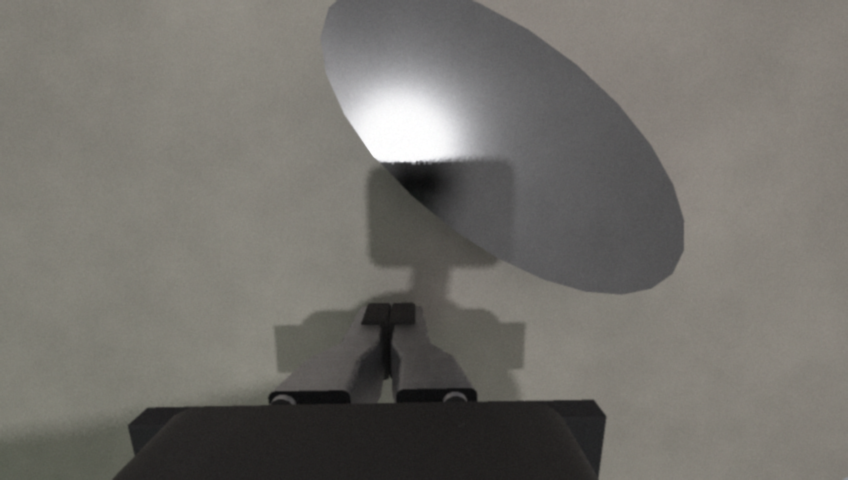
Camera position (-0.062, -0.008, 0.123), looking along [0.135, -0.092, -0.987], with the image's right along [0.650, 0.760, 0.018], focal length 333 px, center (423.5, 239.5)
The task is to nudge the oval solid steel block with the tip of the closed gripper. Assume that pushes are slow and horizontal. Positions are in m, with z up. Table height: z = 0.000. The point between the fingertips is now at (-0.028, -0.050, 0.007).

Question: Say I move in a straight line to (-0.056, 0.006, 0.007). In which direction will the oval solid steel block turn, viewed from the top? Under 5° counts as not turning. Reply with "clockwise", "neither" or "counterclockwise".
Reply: clockwise
